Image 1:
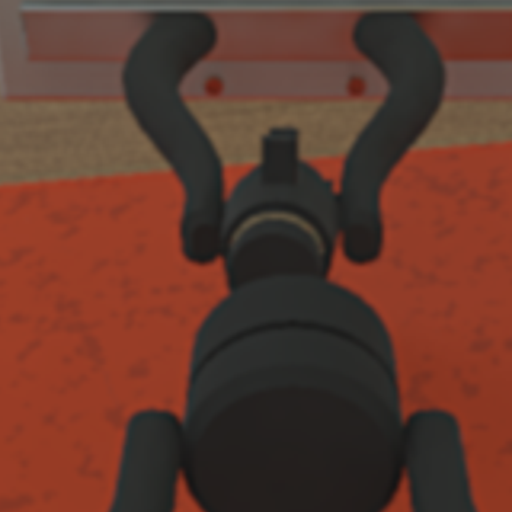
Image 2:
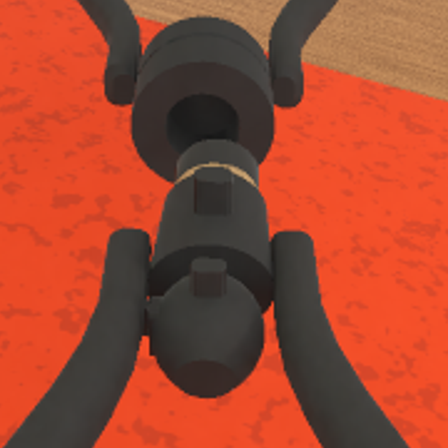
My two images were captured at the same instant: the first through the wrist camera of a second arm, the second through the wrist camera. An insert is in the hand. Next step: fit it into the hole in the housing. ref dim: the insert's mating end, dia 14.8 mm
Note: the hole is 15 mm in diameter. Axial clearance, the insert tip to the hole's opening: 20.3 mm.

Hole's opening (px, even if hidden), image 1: [293, 366]
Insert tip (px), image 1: [273, 279]
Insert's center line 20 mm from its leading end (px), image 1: [279, 238]
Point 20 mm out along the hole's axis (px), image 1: [293, 295]
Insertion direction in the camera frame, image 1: [0.00, 0.60, -0.80]
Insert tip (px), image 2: [217, 170]
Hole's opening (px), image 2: [202, 128]
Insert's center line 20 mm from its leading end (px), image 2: [212, 248]
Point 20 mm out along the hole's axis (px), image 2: [201, 181]
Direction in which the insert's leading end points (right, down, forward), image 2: [0.03, -0.70, 0.72]
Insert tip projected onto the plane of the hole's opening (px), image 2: [217, 116]
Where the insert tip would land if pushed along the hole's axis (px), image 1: [271, 350]
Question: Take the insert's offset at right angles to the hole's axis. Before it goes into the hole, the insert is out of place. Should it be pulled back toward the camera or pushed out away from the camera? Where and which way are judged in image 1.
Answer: Pushed out
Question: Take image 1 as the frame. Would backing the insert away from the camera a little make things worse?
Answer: No
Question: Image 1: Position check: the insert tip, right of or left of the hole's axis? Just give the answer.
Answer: Left
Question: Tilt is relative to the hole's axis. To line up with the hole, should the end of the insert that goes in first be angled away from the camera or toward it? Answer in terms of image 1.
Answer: away
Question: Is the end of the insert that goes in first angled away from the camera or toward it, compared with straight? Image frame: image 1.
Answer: toward
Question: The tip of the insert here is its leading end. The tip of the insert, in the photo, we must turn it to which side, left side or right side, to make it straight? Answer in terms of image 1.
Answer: right
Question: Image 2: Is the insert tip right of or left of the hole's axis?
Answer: Right
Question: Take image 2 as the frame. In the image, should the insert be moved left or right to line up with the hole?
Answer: Left
